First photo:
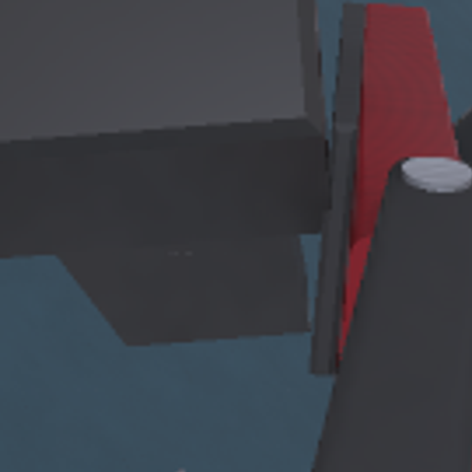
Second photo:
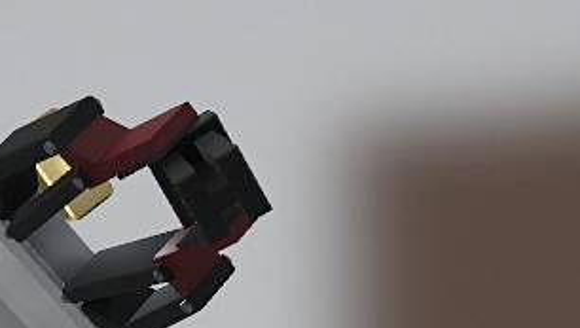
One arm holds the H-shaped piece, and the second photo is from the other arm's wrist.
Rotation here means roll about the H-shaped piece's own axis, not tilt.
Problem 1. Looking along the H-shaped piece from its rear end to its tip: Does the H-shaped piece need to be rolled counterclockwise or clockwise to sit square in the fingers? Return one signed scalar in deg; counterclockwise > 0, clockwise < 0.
-10
